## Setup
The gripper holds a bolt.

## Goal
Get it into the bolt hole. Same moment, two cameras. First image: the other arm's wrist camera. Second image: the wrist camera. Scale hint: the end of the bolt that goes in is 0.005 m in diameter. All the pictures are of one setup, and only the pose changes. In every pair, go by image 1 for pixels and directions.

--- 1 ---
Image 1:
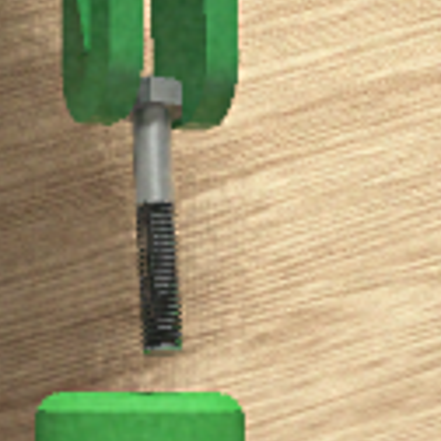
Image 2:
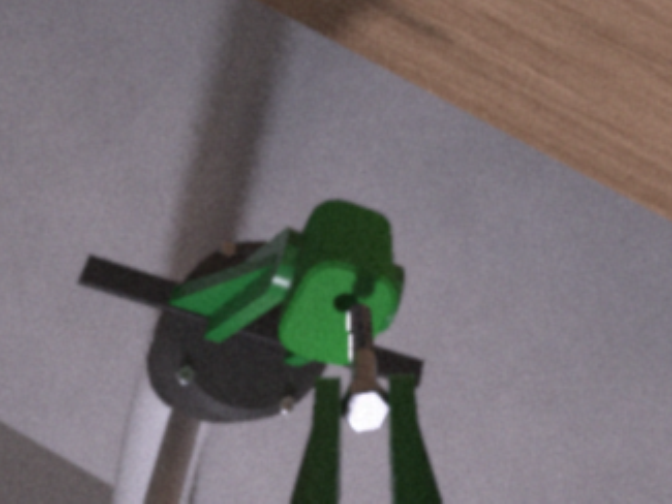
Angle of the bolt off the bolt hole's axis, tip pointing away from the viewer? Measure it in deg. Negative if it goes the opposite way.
-11
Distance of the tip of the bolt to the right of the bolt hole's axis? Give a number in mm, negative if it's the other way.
2.5
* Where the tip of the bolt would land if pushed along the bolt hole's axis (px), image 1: (163, 393)

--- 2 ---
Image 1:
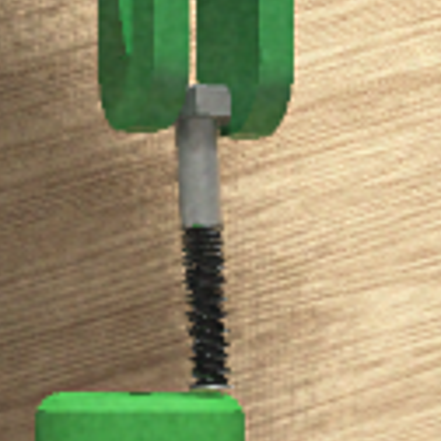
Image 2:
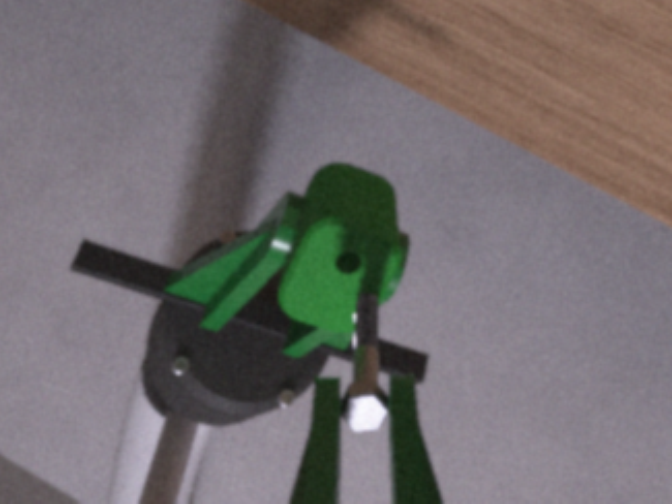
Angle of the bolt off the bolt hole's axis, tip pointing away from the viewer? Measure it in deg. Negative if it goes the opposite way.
-2
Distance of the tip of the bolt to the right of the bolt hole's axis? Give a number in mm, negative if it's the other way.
7.6
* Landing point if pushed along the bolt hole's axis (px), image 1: (211, 395)

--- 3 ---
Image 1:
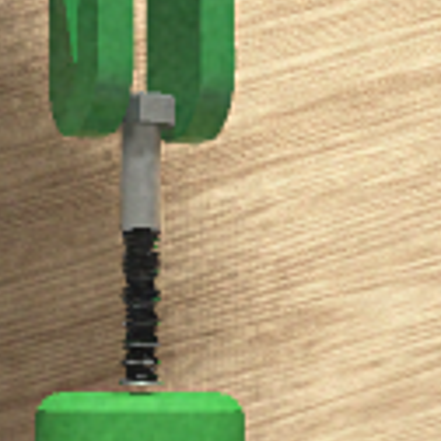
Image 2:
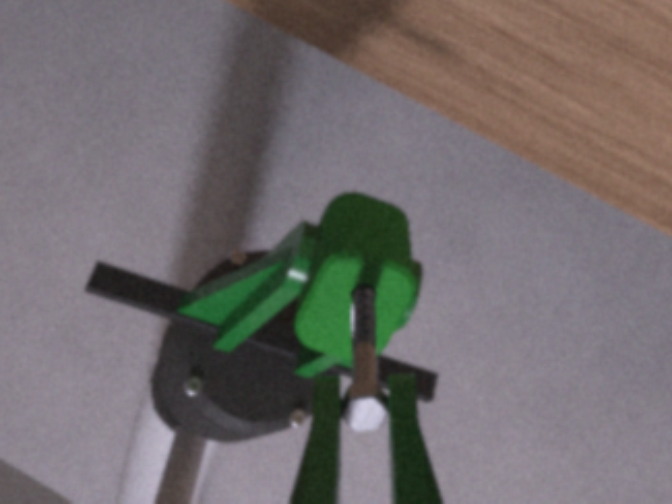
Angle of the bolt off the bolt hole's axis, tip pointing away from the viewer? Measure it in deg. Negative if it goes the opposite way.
0
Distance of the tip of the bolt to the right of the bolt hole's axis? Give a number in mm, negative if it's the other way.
0.0
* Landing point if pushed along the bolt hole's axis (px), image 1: (140, 393)
